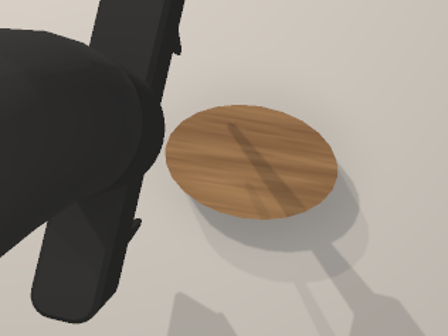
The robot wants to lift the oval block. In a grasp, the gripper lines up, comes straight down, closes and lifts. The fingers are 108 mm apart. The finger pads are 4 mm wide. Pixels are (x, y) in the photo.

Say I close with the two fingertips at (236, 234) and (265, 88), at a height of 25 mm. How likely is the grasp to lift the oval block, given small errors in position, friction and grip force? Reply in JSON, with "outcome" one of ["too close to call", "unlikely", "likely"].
{"outcome": "too close to call"}
